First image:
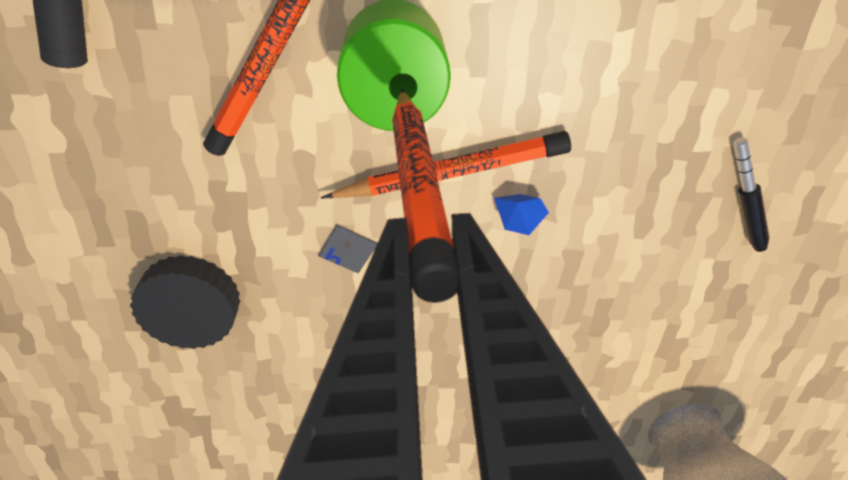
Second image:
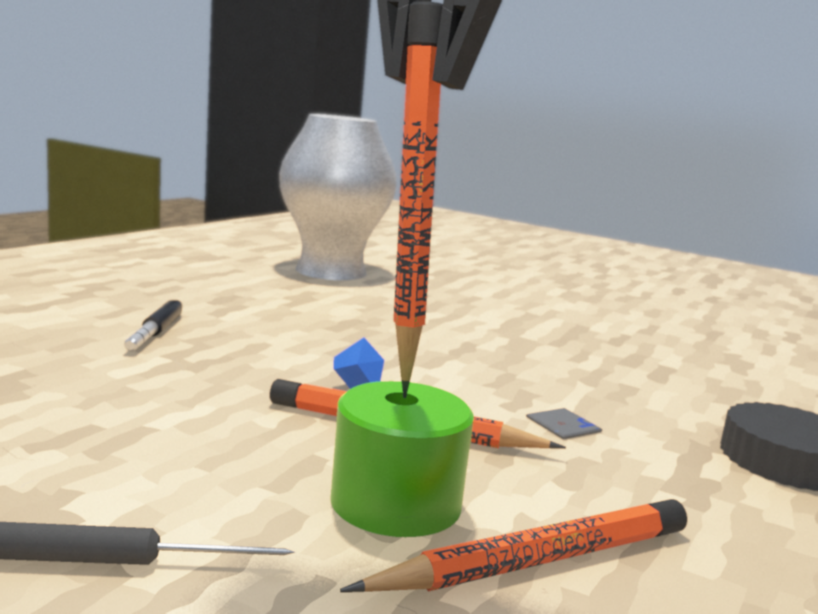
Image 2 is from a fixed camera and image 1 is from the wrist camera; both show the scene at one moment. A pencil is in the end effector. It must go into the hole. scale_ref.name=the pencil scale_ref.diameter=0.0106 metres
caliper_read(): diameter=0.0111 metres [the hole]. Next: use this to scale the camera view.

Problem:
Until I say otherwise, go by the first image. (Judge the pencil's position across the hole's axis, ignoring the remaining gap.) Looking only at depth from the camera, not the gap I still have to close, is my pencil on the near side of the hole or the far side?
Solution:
It's on the far side.
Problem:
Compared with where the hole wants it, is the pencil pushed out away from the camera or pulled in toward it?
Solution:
Pushed out
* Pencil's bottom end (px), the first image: [402, 90]
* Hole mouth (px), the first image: [403, 87]
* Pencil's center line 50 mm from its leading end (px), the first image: [412, 145]
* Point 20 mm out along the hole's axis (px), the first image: [404, 106]
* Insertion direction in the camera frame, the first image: [-0.05, -0.55, 0.83]
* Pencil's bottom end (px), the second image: [404, 397]
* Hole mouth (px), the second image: [401, 398]
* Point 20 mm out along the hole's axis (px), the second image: [407, 340]
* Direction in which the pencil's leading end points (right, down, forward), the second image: [-0.06, 0.97, 0.24]
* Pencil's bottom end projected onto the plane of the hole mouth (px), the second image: [404, 397]
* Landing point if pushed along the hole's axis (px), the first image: [402, 90]
